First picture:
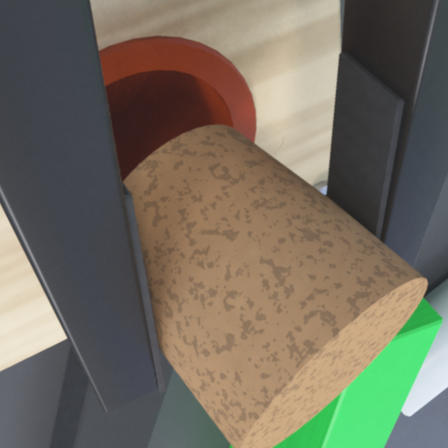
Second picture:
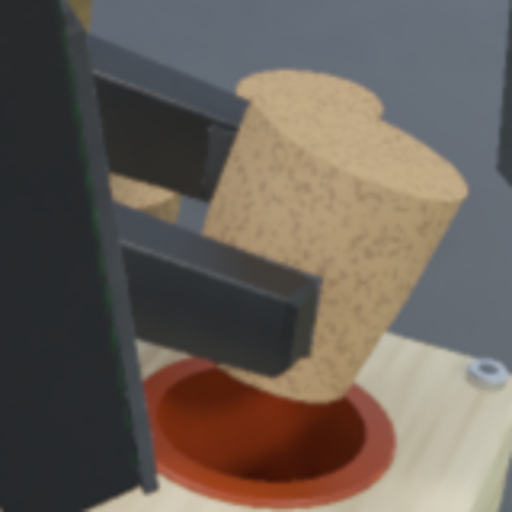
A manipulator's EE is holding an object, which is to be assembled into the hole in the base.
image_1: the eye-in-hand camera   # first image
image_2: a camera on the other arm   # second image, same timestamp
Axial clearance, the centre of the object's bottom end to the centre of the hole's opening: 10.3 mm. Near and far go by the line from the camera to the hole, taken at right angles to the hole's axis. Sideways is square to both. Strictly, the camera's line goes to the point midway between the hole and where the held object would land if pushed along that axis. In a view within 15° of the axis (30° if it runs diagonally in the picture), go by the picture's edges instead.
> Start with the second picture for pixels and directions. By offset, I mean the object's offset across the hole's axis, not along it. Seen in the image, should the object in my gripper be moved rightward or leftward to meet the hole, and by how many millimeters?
Rightward, 1.1 mm
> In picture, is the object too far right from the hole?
No
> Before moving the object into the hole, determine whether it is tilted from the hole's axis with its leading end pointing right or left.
Left
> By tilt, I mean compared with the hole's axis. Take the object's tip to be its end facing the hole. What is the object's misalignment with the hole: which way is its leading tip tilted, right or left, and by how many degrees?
Left, 16 degrees
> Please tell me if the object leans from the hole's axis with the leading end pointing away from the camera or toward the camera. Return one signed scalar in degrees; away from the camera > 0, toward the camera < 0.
-7
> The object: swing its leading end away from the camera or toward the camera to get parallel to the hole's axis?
Away
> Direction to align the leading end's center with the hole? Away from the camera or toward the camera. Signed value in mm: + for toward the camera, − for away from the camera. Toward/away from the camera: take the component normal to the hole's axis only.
+0.1
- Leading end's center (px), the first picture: [175, 201]
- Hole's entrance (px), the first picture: [146, 160]
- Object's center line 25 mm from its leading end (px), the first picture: [313, 346]
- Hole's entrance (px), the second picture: [262, 420]
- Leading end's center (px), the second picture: [263, 348]
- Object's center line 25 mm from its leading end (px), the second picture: [347, 169]
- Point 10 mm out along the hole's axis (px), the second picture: [272, 351]
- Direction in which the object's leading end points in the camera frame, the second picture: [-0.41, 0.87, 0.28]
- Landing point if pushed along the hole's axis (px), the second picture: [253, 418]
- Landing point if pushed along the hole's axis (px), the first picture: [142, 155]
